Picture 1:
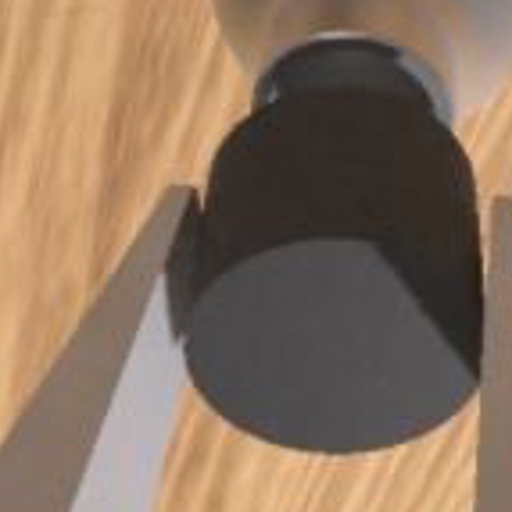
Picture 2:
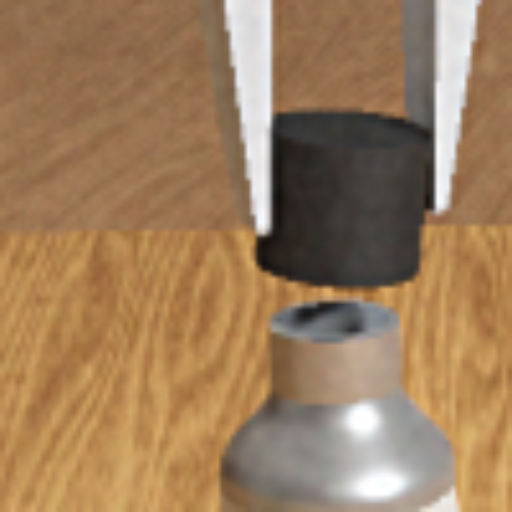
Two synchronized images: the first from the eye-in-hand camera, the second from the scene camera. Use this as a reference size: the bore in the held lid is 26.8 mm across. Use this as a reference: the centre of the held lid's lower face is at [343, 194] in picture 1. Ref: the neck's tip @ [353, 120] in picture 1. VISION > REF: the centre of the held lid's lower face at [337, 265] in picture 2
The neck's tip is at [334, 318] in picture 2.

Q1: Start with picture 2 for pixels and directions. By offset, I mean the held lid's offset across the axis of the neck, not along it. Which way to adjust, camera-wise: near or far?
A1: Far.

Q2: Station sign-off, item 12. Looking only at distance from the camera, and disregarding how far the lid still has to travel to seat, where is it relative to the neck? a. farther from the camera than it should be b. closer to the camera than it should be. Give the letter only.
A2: b

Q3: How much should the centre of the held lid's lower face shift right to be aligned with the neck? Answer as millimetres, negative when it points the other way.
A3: -0.8

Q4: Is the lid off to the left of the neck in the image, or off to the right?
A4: It's off to the right.

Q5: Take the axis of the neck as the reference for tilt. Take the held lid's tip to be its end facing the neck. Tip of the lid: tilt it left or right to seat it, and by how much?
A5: Right by 5°

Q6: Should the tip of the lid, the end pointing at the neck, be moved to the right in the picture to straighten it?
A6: Yes

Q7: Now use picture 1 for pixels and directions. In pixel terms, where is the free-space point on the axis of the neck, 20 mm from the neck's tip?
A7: [333, 223]

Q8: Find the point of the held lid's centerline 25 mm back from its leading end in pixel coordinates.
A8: [338, 342]

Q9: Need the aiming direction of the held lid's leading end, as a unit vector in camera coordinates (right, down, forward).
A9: [-0.07, -0.63, 0.77]

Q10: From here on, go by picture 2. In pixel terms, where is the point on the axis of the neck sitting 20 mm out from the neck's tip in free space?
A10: [331, 217]

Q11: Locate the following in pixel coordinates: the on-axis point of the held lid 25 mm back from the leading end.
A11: [346, 137]

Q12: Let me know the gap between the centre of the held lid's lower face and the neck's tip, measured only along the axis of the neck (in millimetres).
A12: 11.3 mm

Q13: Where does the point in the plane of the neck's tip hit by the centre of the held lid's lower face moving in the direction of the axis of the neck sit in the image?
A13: [338, 322]

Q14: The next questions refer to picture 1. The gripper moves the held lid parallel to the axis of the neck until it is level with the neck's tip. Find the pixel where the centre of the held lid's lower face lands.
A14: [353, 138]
